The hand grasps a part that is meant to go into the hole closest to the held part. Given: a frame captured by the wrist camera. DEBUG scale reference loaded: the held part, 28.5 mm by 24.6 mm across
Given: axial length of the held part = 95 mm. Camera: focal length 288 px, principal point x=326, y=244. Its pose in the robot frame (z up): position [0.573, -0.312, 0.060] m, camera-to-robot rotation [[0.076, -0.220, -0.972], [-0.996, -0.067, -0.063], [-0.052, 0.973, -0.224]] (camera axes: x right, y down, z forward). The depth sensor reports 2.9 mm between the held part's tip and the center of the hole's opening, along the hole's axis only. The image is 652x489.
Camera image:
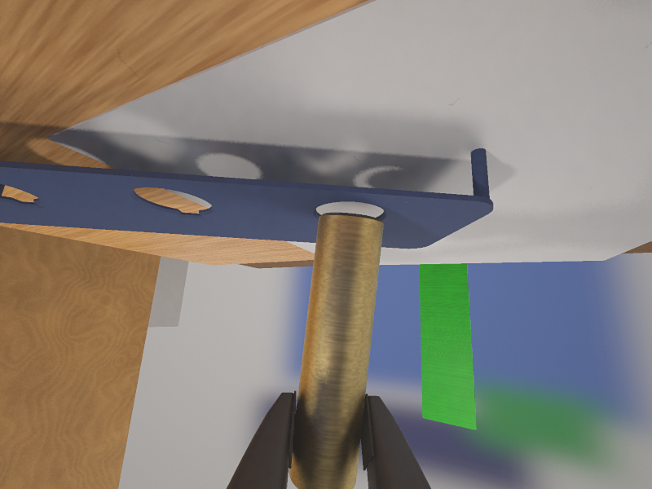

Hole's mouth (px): x=349, y=215
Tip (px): x=351, y=218
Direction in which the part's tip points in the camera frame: [0.12, -0.99, 0.05]
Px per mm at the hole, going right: 2.5
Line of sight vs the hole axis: 71°
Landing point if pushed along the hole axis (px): x=351, y=210
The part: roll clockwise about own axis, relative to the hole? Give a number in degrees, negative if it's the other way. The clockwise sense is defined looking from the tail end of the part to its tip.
0
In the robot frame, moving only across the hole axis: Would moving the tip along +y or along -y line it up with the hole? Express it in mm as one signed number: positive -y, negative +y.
0.0
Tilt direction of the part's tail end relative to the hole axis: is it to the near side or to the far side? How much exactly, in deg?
Far side, 10°
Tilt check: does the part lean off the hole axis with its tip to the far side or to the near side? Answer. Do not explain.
Near side
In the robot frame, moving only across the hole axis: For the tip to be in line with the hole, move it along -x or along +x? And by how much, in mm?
-x, 5.3 mm
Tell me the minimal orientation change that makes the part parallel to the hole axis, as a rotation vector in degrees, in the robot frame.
[3, 10, 0]
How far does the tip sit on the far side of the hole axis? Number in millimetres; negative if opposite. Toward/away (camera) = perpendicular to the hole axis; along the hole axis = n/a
-5.2
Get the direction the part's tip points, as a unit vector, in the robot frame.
[0.18, -0.05, -0.98]
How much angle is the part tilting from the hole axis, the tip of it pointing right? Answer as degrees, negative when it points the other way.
+4
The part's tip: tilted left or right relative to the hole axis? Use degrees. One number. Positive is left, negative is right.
-4
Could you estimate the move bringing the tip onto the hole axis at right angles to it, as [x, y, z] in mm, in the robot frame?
[-5.3, 0.0, 0.0]
